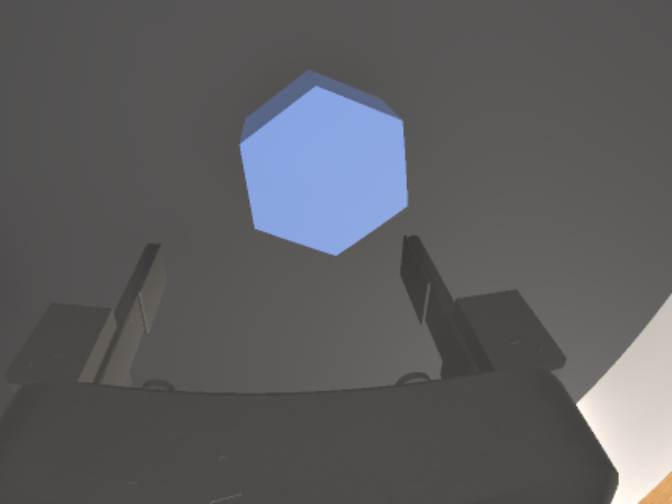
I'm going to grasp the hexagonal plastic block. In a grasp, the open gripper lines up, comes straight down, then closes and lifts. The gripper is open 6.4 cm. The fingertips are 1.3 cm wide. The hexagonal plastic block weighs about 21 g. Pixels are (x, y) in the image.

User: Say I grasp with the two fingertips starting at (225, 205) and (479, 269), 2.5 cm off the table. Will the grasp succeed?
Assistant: No.
